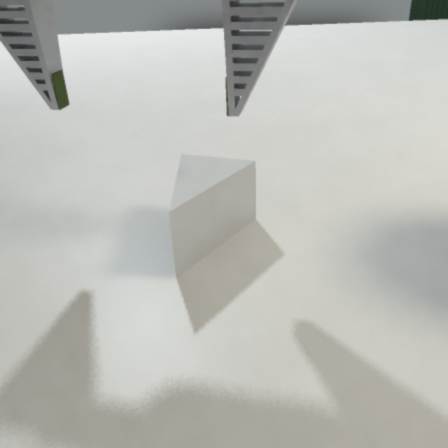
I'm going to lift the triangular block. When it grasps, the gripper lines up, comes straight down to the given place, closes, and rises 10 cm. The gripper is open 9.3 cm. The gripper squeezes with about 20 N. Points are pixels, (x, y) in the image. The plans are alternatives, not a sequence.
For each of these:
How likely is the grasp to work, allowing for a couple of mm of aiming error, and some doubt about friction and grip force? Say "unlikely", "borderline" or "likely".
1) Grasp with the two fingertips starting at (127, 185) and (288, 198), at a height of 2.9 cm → likely
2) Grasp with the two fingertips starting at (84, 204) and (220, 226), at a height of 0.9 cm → unlikely
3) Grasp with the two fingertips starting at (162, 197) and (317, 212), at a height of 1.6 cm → likely
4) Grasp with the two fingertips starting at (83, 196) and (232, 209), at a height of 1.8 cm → unlikely
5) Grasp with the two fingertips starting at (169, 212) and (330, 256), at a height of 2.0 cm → likely
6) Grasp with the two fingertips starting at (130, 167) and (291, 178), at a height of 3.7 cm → borderline
